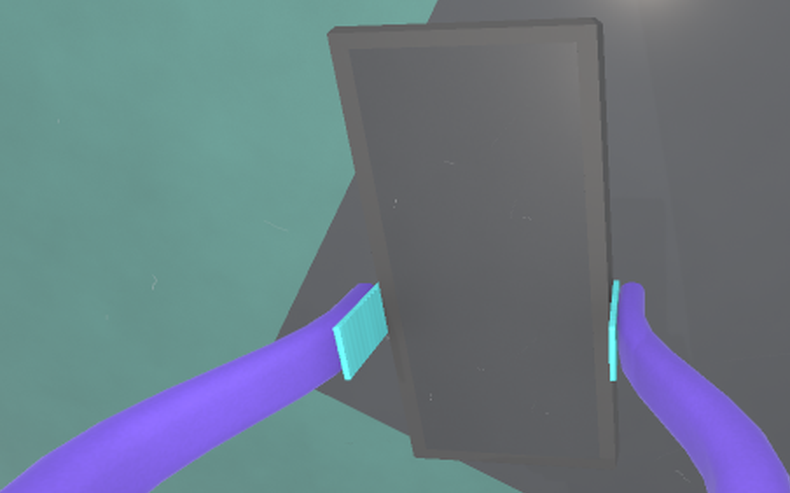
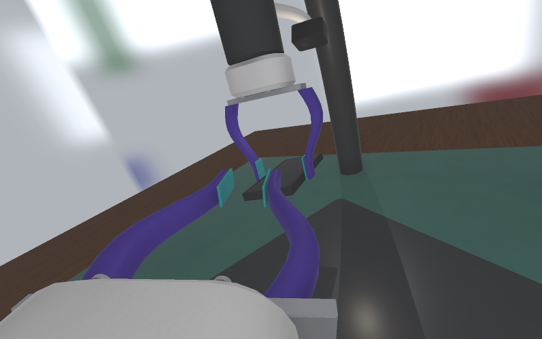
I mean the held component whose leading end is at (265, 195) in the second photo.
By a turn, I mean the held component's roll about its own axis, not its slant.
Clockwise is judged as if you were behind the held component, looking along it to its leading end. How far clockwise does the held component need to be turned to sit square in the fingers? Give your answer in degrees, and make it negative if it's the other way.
-5
